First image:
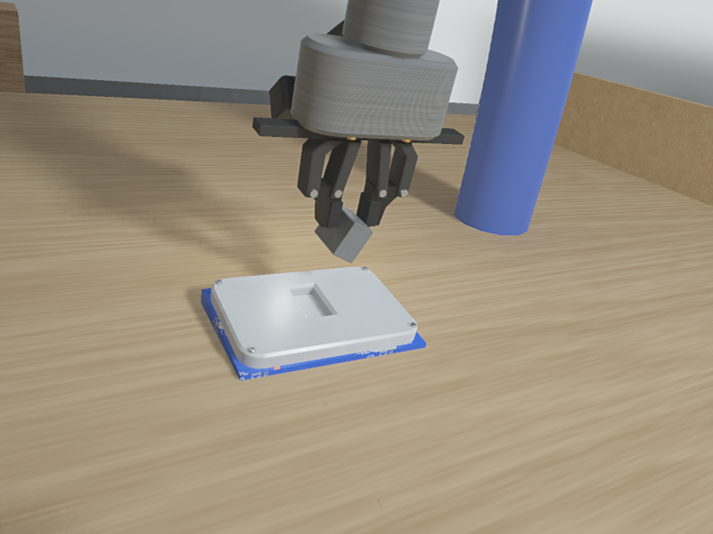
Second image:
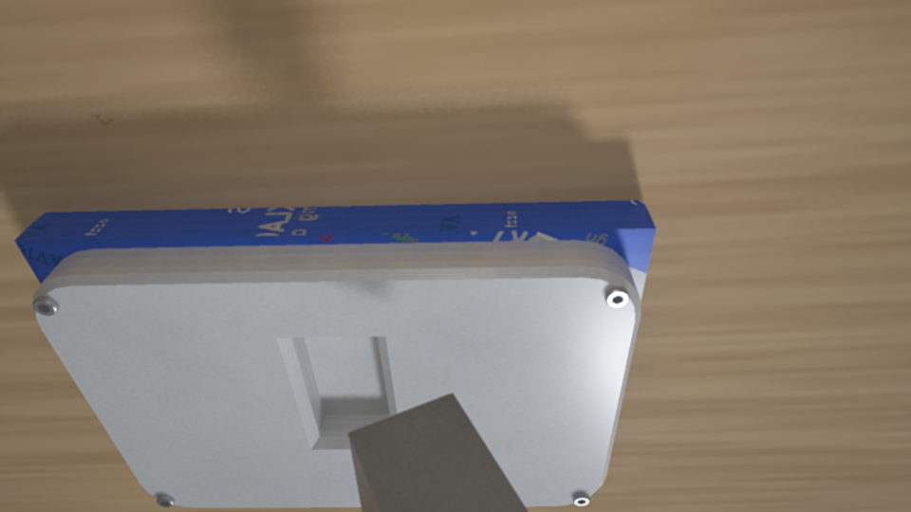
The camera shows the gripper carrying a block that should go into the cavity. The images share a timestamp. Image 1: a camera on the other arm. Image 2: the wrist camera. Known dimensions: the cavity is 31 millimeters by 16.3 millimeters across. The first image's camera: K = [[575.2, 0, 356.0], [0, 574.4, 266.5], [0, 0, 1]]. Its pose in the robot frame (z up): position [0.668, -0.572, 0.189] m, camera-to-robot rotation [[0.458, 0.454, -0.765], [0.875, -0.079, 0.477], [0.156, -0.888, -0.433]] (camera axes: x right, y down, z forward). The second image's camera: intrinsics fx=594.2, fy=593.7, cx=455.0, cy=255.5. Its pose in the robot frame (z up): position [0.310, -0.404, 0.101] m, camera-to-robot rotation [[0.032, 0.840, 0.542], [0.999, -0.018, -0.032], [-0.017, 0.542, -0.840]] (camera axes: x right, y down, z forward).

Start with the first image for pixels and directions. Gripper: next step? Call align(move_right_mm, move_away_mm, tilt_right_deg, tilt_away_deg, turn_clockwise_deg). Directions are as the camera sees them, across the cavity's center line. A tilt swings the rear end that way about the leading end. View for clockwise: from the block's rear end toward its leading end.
align(-6.5, -20.8, -23, -15, -2)
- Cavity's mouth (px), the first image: (311, 299)
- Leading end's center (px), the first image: (332, 247)
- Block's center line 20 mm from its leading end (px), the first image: (350, 221)
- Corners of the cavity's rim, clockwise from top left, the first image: (289, 286), (313, 284), (333, 312), (308, 316)
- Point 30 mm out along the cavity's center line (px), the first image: (319, 257)
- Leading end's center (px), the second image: (406, 474)
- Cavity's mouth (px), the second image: (344, 398)
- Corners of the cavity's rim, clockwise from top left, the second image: (289, 345), (376, 344), (392, 443), (318, 444)
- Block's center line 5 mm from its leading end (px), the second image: (419, 501)
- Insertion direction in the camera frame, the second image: [0.01, -0.61, 0.79]
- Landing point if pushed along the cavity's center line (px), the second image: (417, 346)
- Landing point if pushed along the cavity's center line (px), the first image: (325, 283)
